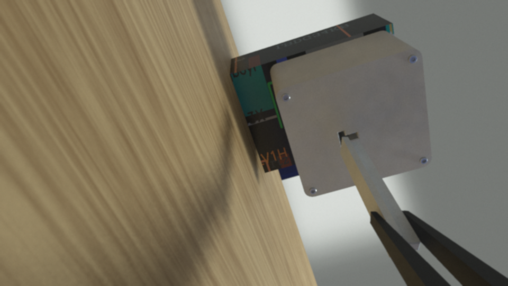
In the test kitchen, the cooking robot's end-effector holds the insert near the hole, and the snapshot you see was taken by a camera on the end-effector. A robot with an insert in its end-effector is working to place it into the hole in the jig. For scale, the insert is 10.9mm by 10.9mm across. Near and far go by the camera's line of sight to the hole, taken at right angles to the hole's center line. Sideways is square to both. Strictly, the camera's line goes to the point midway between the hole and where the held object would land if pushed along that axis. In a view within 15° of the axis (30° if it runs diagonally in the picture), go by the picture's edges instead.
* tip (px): [350, 144]
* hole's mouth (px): [349, 138]
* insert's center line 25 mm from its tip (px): [362, 167]
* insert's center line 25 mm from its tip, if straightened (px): [362, 167]
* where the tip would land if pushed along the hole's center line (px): [345, 136]
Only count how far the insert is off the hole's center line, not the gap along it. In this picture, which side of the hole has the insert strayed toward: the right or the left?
It has strayed toward the left.
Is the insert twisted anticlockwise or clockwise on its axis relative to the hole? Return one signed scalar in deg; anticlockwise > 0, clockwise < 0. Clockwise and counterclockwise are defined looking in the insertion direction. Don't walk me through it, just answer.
-17
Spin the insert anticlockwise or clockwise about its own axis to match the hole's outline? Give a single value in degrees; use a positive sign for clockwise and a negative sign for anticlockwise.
-17
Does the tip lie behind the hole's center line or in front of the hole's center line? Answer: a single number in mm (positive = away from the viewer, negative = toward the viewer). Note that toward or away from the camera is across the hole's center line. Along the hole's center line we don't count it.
-1.9
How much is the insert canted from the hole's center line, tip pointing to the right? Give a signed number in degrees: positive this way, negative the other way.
0
